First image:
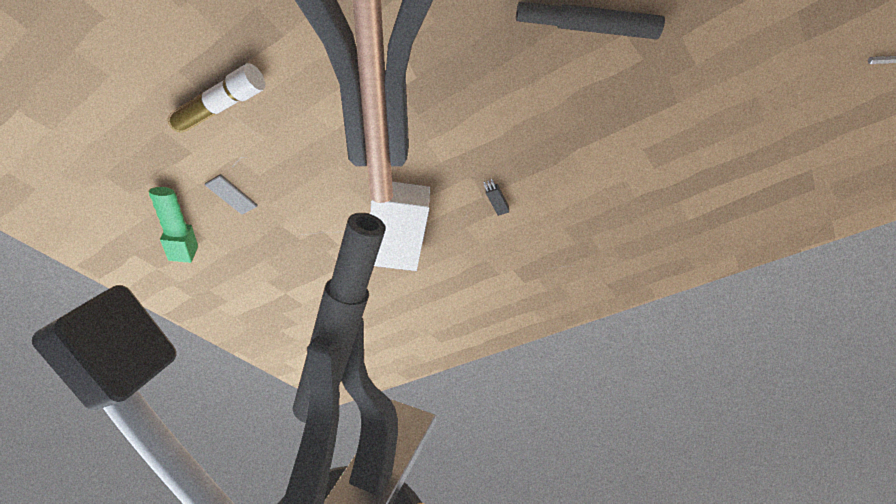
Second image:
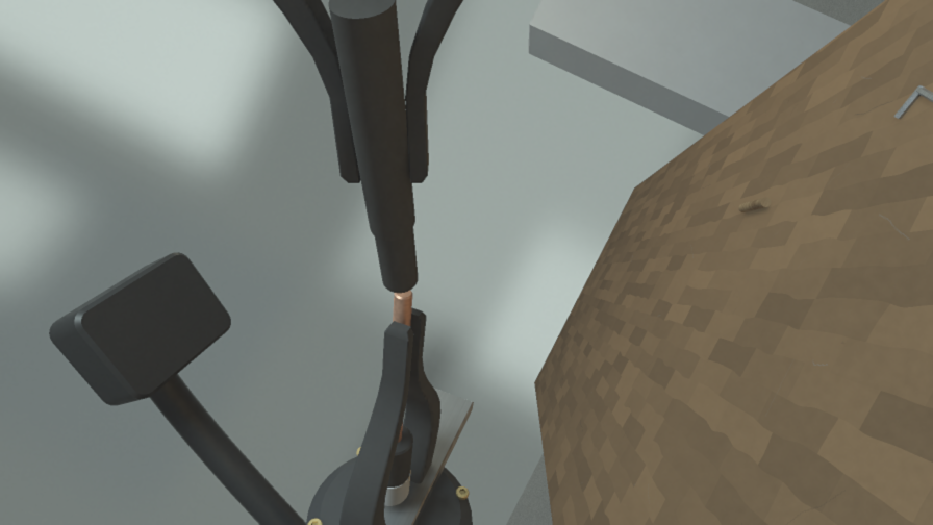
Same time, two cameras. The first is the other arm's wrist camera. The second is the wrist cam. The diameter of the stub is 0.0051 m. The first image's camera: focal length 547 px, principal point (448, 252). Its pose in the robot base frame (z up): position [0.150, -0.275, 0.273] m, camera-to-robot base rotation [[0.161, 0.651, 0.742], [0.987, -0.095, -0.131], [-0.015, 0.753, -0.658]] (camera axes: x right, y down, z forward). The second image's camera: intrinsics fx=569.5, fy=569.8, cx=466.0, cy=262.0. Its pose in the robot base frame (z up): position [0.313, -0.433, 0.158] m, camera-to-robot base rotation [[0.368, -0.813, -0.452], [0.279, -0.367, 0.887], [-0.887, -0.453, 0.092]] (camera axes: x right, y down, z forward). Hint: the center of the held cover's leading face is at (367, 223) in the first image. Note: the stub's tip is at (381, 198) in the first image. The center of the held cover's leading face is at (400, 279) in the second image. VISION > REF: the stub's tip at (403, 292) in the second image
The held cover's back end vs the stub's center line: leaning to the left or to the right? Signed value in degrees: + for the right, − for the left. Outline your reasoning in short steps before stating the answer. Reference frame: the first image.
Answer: Leading end at (367, 223)
30 mm back along its center line: (340, 313)
If it were straight, that would be at (376, 318)
The difference has a component of 35.4 px to the left
At about 3.84 px/mm, that's 35.4 / 3.84 = 9.2 mm
Its back end leans asin(9.2 / 30) = 18° that way, so its leading end points to the right
Answer: -18

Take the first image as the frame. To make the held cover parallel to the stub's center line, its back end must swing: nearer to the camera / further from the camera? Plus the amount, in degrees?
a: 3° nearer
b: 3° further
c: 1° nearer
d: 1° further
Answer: a

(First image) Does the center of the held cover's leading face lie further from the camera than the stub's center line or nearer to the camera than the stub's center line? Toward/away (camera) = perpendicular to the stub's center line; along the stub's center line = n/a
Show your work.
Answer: The first image: leading end at (367, 223), stub at (381, 198)
The second image: leading end at (400, 279), stub at (403, 292)
Let g be the gap along the axis, d the offset away from the first image's camera, and s the offset to the right in the first image
s ≈ -3.7 mm
In the first image it looks 5.6 mm out along the axis: 0.86 g - 0.51 d - 0.01 s = 5.6
In the second image it looks -1.1 mm across the axis (right is positive): 0.85 d + 0.53 s = -1.1
Solving: g = 7.1 mm, d = 1.0 mm
Answer: further

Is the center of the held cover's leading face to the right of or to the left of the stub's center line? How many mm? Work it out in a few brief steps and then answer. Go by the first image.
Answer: Leading end at (367, 223), stub at (381, 198)
Gap along the axis ≈ 7.0 mm
Pushed straight on, it lands at (364, 197)
Its miss has a component of 16.6 px to the left
Scale that way ≈ 4.5 px/mm
Offset = 16.6 / 4.5 = 3.7 mm
Answer: 3.7 mm left
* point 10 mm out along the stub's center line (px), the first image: (384, 235)
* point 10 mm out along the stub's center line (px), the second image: (405, 261)
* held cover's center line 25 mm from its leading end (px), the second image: (391, 211)
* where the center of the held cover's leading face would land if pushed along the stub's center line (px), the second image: (399, 300)
